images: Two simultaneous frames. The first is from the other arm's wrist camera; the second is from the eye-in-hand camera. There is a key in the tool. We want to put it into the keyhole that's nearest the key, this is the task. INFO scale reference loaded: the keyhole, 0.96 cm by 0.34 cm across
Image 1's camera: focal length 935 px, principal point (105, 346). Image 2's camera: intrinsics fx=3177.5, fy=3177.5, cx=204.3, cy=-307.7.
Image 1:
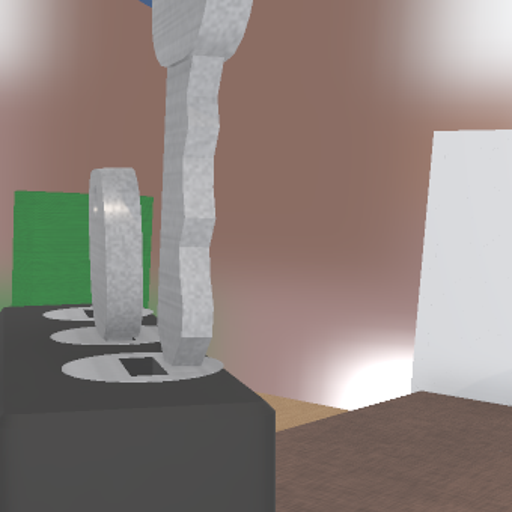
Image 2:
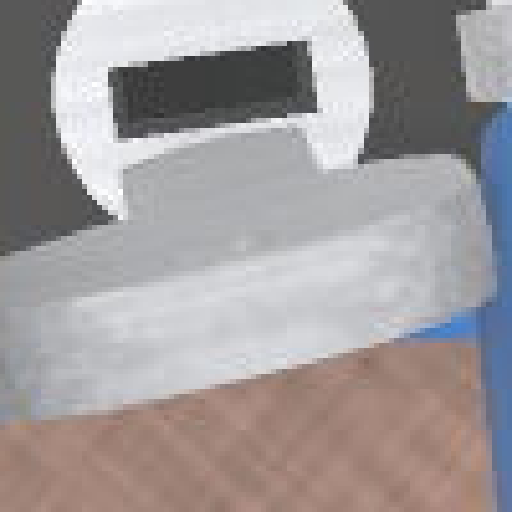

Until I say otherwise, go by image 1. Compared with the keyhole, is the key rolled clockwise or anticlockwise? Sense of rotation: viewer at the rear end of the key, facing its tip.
anticlockwise

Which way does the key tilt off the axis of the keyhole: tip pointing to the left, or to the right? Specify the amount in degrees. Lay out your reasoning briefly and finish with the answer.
Tip at (182, 363)
30 mm back along its center line: (197, 24)
If it were straight, that would be at (177, 24)
The difference has a component of 20.4 px to the right
At about 11.5 px/mm, that's 20.4 / 11.5 = 1.8 mm
Its rear end leans asin(1.8 / 30) = 3° that way, so its tip points to the left
Answer: 3° left

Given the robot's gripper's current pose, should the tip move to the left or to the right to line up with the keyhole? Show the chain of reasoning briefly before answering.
Tip at (182, 363), keyhole at (142, 366)
Gap along the axis ≈ 0.2 mm
Pushed straight in, it lands at (182, 365)
Its miss has a component of 40.3 px to the right
Scale that way ≈ 10.84 px/mm
Offset = 40.3 / 10.84 = 3.7 mm
Answer: left

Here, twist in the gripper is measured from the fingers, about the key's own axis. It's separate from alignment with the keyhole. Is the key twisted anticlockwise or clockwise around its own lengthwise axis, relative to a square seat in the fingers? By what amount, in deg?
14° anticlockwise
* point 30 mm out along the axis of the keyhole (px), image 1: (134, 28)
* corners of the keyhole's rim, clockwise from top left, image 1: (117, 358), (152, 356), (169, 375), (130, 376)
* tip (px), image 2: (211, 170)
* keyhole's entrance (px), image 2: (212, 90)
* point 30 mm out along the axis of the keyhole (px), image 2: (218, 109)
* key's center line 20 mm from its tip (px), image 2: (219, 223)
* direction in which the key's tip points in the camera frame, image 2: [-0.01, 0.04, 1.00]
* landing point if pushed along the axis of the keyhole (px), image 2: (211, 169)
